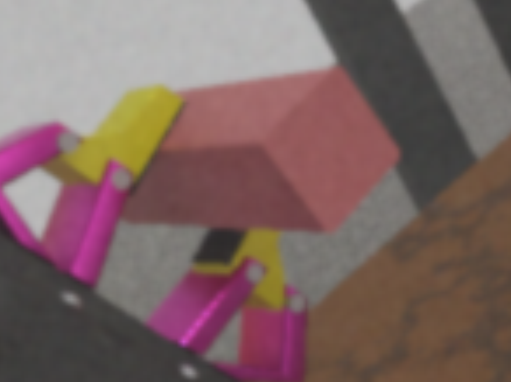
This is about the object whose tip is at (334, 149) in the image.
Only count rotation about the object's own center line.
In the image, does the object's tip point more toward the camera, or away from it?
toward
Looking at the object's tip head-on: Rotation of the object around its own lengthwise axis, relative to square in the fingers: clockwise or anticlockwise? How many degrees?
clockwise, 16 deg
